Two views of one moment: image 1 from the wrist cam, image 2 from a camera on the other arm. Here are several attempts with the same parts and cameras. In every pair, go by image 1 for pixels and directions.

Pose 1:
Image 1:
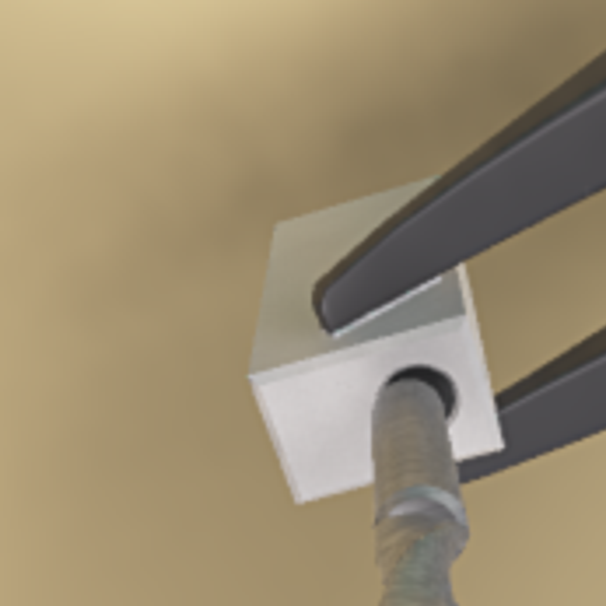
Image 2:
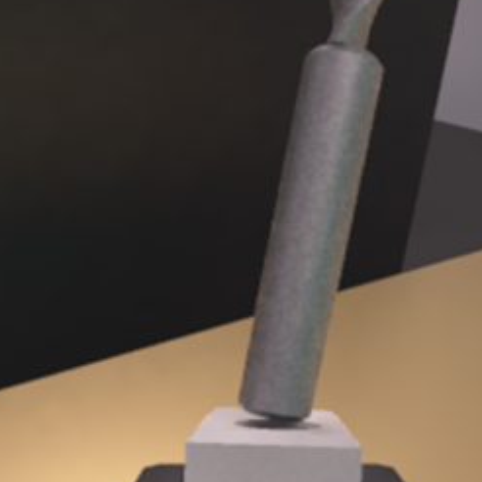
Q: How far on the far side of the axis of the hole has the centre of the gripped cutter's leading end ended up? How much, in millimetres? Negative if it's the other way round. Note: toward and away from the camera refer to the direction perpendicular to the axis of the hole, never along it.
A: 1.1
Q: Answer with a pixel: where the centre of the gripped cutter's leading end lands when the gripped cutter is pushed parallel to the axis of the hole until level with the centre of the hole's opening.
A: [407, 410]
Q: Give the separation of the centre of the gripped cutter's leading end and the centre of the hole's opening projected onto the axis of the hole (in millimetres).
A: 1.1

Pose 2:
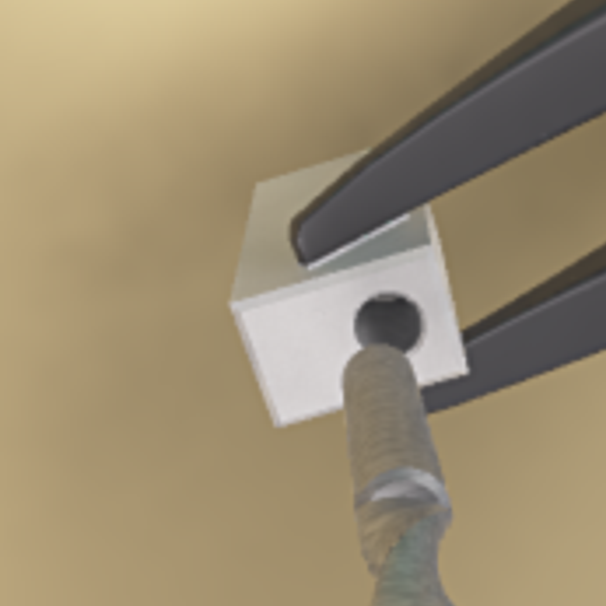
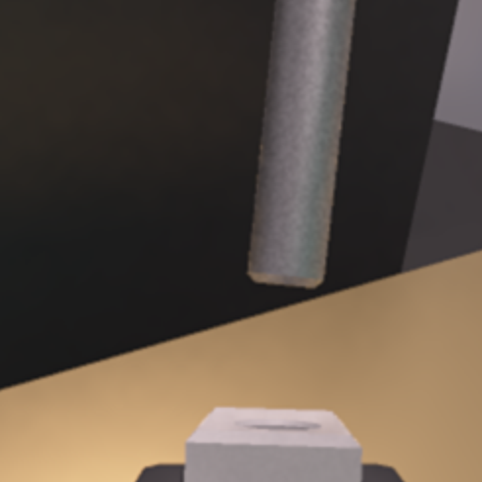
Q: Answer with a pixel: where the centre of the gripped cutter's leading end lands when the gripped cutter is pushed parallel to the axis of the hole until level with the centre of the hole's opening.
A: [374, 329]
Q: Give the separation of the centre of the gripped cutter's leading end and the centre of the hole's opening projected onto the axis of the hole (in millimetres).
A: 20.1

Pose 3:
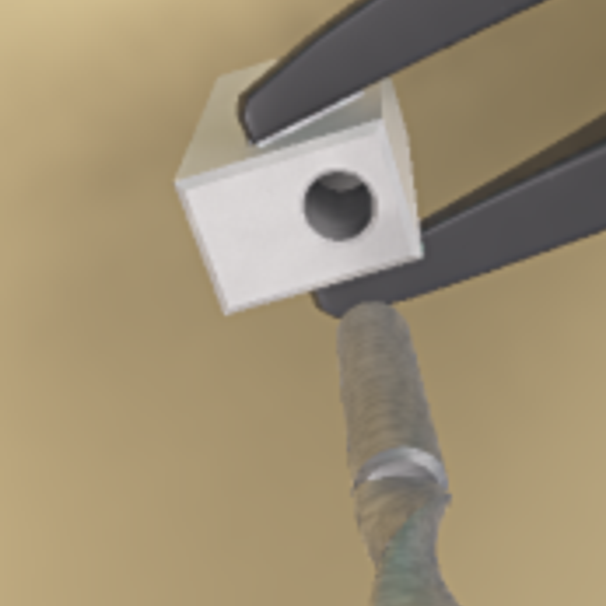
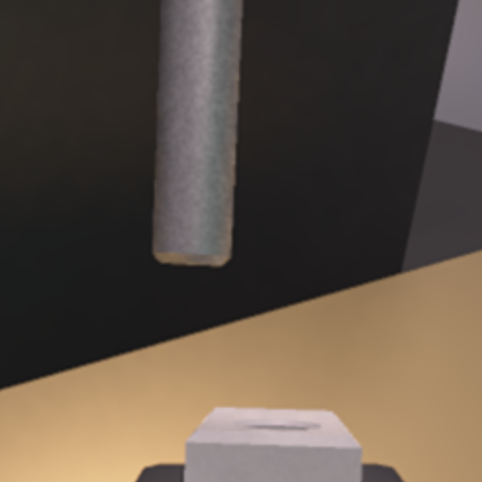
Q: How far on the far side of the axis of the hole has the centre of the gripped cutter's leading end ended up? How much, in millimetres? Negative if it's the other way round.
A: 11.7
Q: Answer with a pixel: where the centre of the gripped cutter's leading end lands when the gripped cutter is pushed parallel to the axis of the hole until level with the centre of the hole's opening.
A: [371, 280]
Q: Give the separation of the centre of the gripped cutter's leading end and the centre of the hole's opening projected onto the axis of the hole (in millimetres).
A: 22.4

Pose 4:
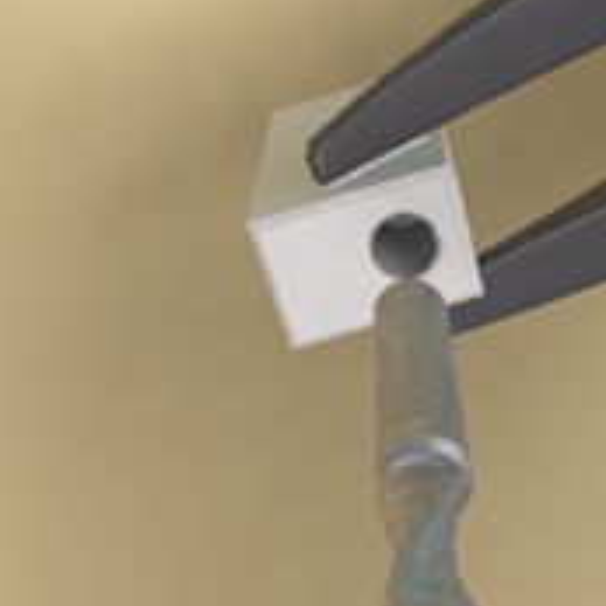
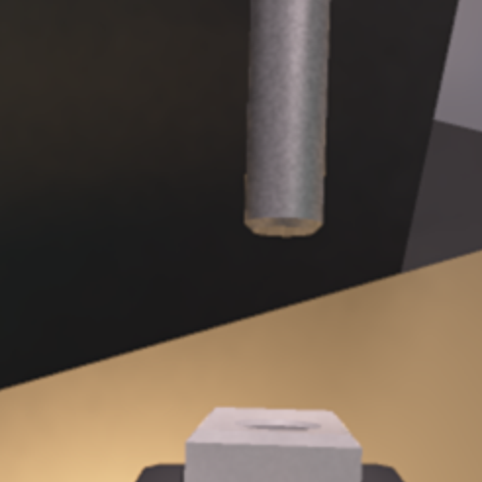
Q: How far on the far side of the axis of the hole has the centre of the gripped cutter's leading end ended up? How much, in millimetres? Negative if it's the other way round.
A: 0.0
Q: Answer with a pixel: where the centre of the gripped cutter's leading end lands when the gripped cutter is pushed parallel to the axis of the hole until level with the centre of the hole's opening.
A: [404, 248]
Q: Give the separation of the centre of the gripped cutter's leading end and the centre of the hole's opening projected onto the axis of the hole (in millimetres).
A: 27.3

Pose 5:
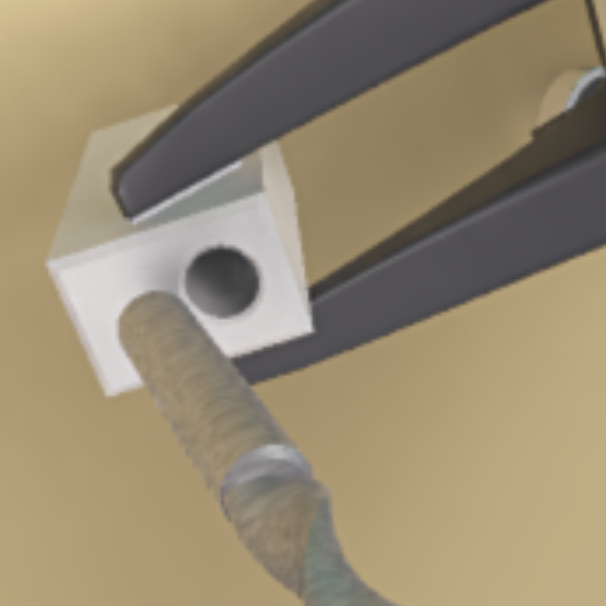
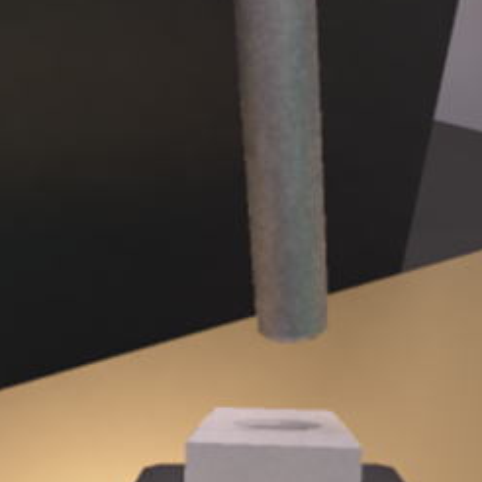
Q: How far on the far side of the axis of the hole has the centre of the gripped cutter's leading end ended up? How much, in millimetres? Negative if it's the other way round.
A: 2.0
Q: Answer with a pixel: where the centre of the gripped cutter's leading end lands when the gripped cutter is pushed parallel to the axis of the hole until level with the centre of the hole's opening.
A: [157, 291]
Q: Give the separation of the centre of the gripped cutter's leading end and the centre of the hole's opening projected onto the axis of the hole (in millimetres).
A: 12.9
